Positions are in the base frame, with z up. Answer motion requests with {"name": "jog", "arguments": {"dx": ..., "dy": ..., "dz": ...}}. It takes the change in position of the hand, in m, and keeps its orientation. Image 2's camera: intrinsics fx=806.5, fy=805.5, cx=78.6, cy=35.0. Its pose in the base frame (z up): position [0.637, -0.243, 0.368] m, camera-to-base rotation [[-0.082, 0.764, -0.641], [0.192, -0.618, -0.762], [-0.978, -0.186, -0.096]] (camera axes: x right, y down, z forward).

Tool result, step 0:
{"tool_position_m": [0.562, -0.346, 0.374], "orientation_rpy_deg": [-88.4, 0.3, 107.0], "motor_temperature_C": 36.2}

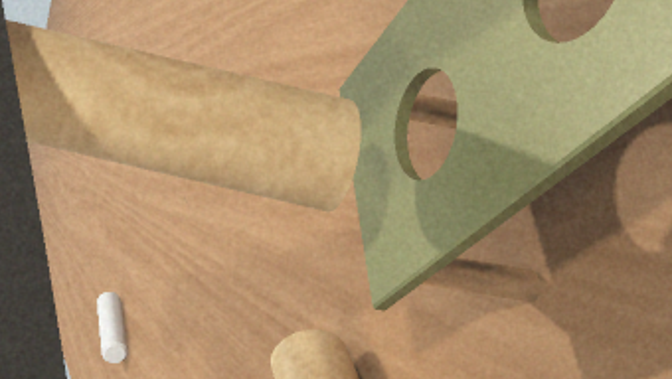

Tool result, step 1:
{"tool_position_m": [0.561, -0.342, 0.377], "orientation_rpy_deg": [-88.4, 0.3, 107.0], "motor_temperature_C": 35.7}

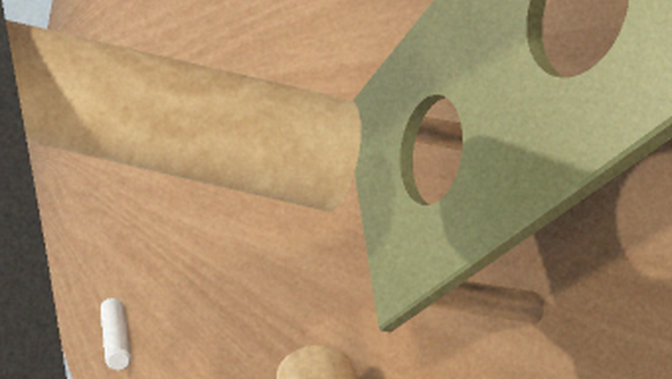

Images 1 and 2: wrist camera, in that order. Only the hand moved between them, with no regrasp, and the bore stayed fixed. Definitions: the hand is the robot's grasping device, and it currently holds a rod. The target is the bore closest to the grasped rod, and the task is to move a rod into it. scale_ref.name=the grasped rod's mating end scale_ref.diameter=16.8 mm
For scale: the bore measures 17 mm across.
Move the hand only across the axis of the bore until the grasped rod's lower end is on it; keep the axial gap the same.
{"name": "jog", "arguments": {"dx": -0.004, "dy": 0.000, "dz": 0.000}}
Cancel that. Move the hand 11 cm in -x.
{"name": "jog", "arguments": {"dx": -0.110, "dy": 0.000, "dz": 0.000}}
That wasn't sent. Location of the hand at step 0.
[0.562, -0.346, 0.374]
